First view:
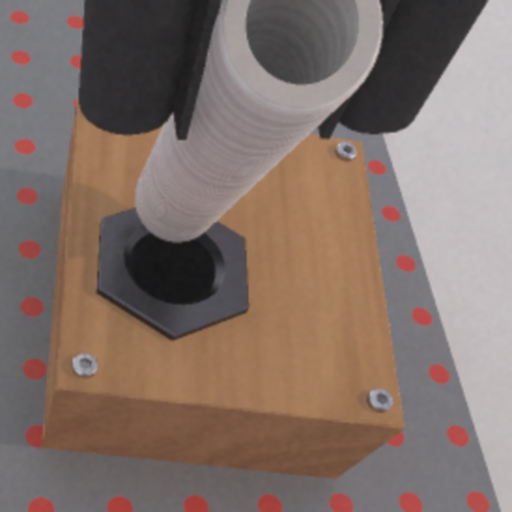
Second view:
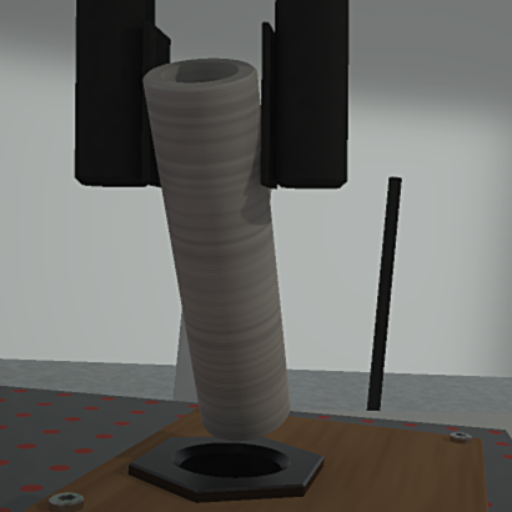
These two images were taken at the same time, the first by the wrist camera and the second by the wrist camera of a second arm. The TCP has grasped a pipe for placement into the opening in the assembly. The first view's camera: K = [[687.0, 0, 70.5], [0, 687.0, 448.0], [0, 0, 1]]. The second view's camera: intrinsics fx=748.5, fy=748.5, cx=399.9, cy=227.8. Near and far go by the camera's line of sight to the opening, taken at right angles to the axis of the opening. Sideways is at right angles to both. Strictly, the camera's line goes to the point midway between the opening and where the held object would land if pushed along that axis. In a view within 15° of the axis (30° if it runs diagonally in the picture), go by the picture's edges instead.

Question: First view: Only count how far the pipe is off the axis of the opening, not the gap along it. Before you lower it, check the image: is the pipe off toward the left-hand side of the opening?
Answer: Yes

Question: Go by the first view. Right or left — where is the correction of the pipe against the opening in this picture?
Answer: Right

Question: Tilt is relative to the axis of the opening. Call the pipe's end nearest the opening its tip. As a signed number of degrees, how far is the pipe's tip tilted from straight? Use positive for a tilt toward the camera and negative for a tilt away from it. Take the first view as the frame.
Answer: -29°

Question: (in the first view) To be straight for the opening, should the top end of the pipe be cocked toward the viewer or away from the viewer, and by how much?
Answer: Away from the viewer, 29°

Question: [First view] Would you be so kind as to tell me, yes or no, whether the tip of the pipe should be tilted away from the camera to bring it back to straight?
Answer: No

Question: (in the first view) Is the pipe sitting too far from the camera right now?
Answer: Yes
